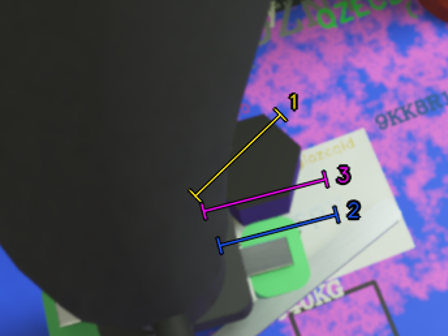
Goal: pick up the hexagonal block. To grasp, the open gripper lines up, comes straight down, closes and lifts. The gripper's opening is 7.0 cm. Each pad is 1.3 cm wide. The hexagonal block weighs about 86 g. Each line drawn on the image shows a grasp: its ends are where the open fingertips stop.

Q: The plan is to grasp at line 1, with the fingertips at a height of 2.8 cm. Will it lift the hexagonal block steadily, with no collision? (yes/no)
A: yes
